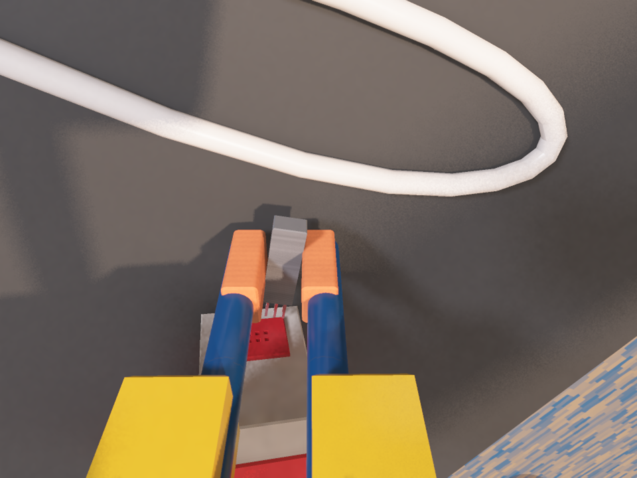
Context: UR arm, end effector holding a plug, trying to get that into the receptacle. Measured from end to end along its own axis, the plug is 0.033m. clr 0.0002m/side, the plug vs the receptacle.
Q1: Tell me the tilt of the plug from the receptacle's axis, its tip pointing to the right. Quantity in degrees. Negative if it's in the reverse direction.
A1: -7

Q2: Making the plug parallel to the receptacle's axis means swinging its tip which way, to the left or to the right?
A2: right

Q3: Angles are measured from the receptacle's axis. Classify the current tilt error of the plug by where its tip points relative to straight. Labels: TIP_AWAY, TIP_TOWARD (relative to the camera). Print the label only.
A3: TIP_AWAY

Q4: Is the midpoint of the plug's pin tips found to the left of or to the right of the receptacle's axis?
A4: right

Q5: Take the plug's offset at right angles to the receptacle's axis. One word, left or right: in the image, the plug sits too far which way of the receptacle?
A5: right

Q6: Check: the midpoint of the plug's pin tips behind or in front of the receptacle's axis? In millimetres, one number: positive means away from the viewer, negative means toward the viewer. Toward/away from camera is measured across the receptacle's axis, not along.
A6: 5.8
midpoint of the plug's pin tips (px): (274, 313)
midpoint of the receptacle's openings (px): (257, 336)
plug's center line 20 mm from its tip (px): (283, 263)
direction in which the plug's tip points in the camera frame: [-0.18, 0.78, 0.60]
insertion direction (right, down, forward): [-0.07, 0.81, 0.58]
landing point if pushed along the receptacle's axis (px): (274, 321)
